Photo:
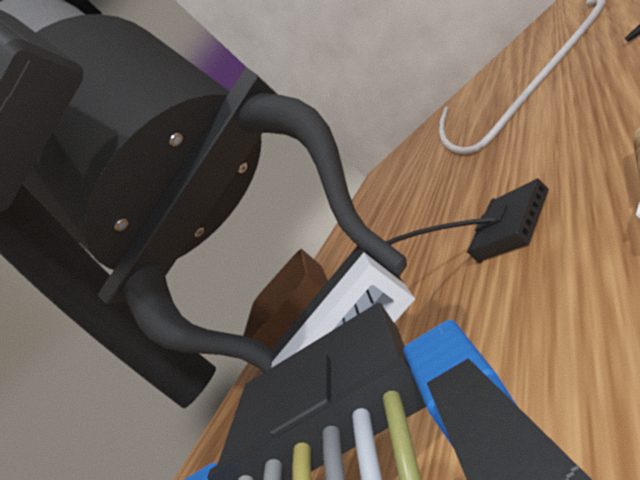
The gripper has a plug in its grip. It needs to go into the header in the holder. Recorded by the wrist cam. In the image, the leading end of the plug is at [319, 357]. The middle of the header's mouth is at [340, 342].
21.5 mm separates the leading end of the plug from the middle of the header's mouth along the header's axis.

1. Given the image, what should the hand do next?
Tilt the plug's rear end 3.1° right, pivoting on its leading end. Turn it 17.6° counterclockwise, as seen from its rear end. Move the plug 6.0 mm right and 8.6 mm away from the camera. Then guide it straight in.
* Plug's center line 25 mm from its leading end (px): [317, 427]
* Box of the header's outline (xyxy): [287, 283, 395, 397]
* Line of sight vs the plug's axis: 28.8°
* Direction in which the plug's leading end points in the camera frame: [0.02, -0.22, 0.98]
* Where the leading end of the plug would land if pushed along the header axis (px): [316, 318]
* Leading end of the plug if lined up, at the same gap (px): [348, 385]
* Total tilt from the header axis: 3.6°
